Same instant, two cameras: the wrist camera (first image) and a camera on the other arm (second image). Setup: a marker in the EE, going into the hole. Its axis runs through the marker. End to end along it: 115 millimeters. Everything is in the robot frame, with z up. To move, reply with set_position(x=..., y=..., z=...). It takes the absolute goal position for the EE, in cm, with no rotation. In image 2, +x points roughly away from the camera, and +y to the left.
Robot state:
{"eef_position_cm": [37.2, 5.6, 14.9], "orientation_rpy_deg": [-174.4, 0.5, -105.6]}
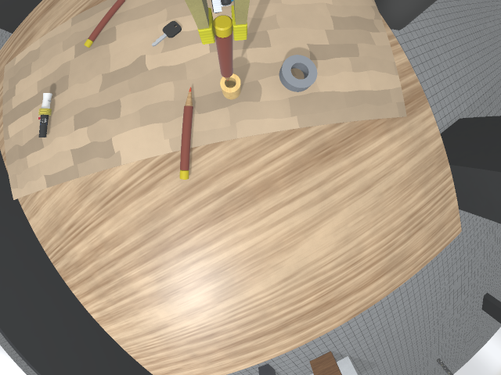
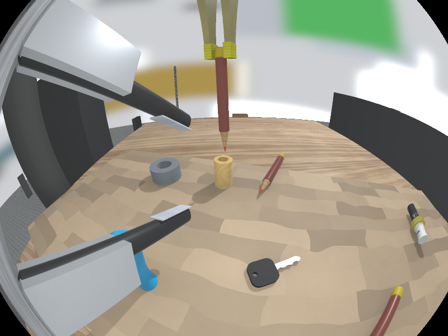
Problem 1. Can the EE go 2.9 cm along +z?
set_position(x=37.2, y=5.6, z=17.8)
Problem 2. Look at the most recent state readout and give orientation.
[-174.4, 0.5, -105.6]
